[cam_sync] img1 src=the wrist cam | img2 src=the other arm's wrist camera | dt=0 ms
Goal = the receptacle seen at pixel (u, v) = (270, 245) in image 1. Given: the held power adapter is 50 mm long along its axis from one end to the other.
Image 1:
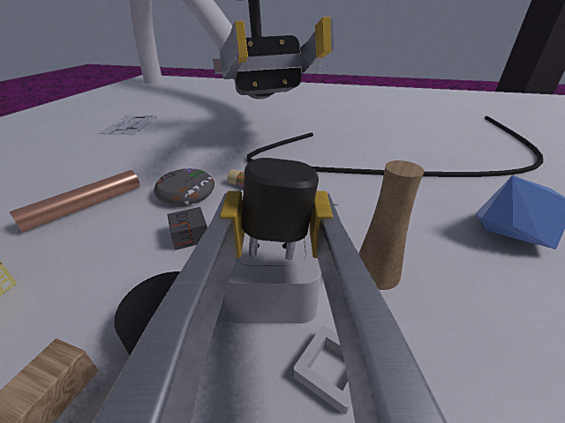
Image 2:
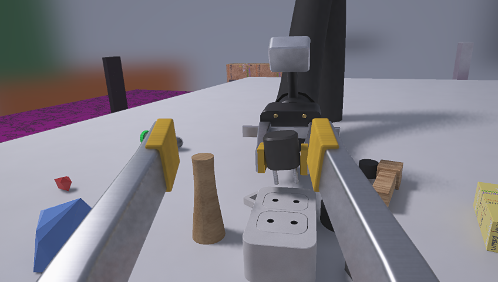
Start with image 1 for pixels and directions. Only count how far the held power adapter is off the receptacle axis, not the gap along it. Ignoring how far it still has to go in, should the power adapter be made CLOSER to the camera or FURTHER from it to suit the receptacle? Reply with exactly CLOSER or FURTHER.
FURTHER
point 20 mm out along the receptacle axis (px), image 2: [285, 180]
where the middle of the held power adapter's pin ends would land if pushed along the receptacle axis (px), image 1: [271, 268]
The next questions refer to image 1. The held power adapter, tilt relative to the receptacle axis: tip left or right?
left
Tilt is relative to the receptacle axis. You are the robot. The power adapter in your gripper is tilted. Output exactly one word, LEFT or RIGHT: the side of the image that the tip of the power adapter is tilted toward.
LEFT
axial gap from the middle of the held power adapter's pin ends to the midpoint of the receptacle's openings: 8.9 mm
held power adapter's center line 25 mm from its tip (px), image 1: [276, 217]
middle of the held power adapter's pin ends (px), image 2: [286, 183]
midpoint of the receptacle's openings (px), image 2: [285, 200]
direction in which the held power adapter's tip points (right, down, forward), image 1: [-0.12, 0.83, 0.55]
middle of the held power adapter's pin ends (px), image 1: [270, 256]
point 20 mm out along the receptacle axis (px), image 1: [269, 218]
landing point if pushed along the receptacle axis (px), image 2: [286, 192]
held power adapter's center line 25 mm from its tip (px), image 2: [283, 159]
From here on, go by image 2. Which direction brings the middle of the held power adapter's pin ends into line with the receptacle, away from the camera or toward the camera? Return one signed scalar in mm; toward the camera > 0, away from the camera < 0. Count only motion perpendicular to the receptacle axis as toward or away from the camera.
18.0
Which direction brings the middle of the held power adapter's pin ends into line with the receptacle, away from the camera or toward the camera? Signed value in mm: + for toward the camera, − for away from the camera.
18.0
